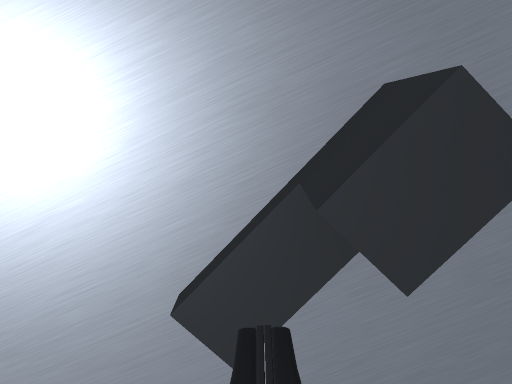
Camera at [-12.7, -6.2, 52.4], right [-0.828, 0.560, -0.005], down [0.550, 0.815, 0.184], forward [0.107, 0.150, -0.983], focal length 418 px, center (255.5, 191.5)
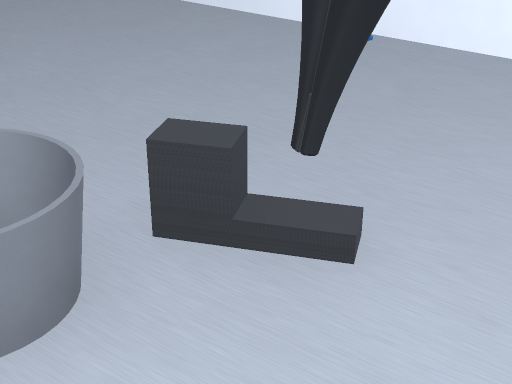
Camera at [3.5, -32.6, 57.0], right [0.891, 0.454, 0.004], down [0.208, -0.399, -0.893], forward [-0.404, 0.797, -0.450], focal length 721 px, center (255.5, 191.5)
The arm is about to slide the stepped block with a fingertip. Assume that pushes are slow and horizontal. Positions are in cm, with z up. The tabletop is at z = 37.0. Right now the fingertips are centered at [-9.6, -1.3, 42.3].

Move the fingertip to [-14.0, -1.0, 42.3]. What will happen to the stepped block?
It slides, and turns counterclockwise by about 15° (seen from above).

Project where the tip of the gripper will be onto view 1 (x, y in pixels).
[415, 256]

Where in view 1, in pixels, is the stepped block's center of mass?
[349, 205]

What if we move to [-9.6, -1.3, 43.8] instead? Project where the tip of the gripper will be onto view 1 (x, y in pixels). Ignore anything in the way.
[265, 371]

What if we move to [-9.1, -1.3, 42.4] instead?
[249, 349]

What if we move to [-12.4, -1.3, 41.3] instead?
[344, 268]

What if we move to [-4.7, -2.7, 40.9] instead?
[104, 361]
